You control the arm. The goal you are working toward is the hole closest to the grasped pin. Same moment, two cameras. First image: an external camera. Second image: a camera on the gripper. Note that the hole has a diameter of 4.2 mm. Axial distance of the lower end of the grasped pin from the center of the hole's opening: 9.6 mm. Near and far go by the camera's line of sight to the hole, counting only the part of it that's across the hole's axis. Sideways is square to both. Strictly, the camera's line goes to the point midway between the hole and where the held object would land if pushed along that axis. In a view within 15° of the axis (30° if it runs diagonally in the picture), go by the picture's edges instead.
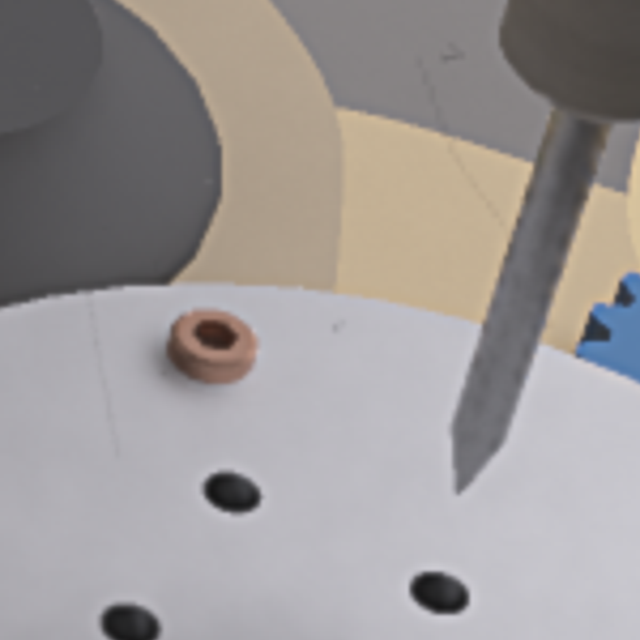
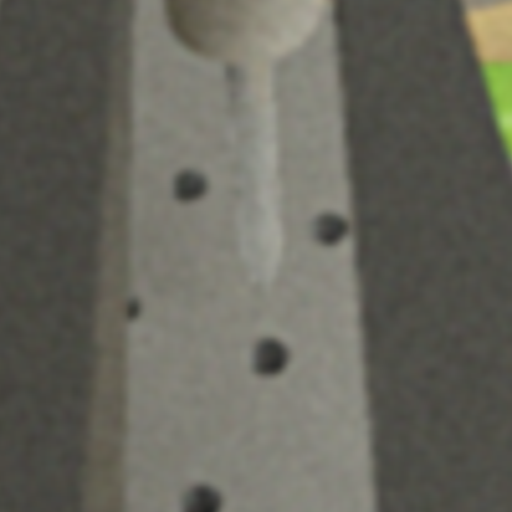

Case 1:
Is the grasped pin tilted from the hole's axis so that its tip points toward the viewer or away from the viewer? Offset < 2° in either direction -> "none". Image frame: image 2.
none

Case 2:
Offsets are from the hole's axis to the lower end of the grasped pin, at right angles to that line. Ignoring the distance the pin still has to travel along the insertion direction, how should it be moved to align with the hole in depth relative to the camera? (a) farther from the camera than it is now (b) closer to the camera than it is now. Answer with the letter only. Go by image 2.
b

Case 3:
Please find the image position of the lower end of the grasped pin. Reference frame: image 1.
(458, 491)

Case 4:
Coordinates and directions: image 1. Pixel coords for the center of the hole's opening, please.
(439, 593)

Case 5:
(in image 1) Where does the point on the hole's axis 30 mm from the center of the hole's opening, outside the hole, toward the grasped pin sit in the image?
(547, 269)

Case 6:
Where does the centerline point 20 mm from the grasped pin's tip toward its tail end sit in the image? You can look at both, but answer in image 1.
(531, 270)

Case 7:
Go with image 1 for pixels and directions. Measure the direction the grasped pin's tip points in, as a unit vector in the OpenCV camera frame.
[-0.08, 0.75, 0.66]

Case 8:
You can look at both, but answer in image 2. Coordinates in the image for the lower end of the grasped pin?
(264, 288)

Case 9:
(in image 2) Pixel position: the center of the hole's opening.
(268, 357)

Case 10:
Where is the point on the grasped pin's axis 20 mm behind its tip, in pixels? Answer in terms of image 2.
(254, 148)

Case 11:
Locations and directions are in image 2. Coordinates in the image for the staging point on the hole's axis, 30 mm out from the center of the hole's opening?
(252, 154)

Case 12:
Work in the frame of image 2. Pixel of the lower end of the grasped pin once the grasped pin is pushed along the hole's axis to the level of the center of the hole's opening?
(269, 348)

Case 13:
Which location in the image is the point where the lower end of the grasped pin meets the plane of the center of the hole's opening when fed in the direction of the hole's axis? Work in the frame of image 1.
(426, 589)

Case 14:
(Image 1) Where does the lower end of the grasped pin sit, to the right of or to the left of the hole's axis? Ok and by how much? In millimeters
1 mm left
